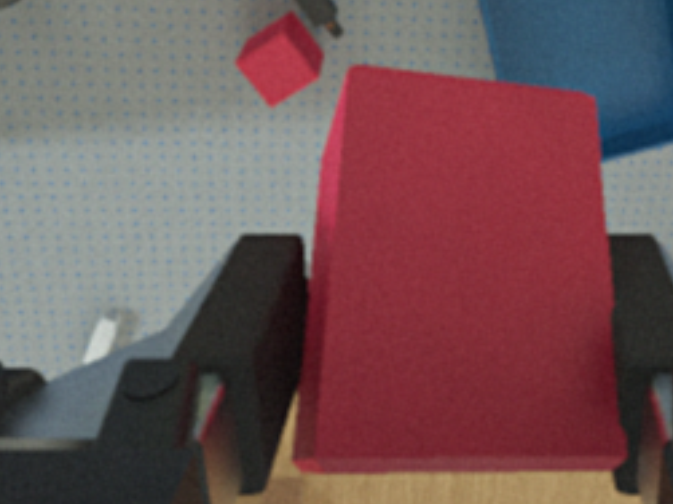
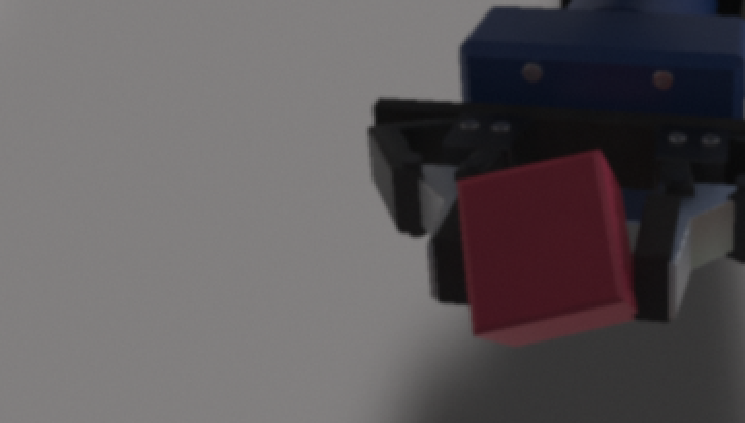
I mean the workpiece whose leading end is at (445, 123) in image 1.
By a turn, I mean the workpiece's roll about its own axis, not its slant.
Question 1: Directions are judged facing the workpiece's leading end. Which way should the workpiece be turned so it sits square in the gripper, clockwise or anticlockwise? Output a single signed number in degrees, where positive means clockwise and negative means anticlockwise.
16.3
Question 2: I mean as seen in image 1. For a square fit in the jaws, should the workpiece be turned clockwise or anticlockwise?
Anticlockwise
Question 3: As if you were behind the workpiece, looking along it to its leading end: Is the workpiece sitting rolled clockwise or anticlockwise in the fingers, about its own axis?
Clockwise
